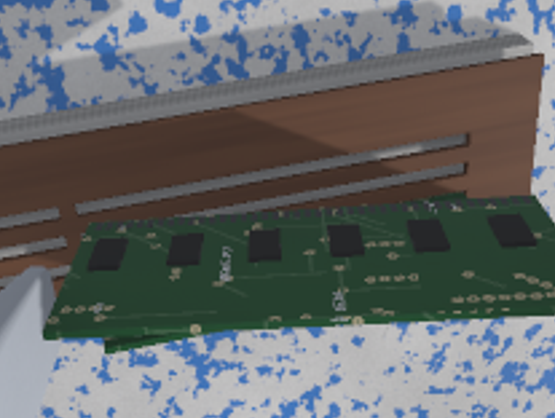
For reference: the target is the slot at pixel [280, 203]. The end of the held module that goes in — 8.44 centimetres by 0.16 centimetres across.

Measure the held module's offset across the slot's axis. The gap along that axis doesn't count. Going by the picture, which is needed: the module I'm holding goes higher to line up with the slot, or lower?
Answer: lower
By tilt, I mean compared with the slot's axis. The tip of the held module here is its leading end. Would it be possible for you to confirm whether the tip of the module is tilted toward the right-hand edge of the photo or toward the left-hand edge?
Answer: It is tilted toward the right-hand edge.
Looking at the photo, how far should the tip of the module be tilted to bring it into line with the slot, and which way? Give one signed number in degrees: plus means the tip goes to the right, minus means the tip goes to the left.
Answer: -14.4°
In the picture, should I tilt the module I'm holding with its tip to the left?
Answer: Yes
